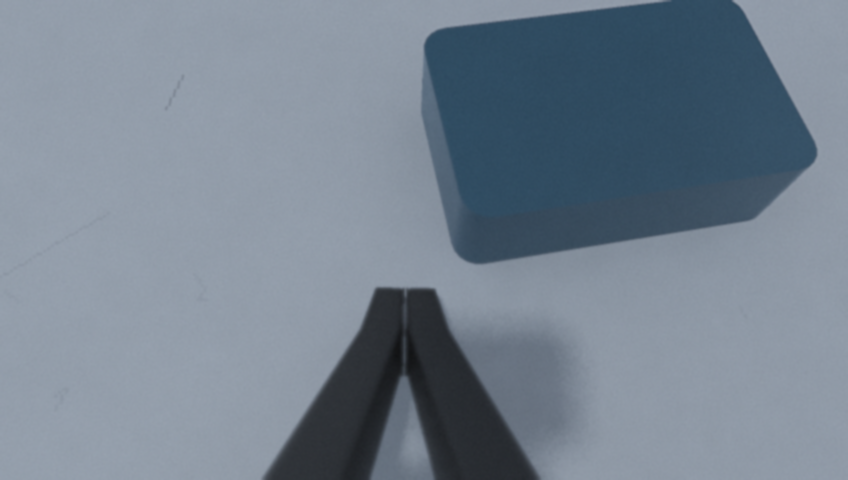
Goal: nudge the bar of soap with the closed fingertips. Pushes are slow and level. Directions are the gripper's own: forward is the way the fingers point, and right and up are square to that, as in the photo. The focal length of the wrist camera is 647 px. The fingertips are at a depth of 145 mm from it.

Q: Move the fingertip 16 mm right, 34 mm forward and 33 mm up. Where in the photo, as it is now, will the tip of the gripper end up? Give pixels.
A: (468, 137)

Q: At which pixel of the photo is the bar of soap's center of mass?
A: (599, 126)

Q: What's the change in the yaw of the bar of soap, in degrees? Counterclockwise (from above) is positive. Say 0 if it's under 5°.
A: -19

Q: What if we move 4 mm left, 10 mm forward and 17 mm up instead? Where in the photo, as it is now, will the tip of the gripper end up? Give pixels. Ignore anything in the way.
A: (390, 224)
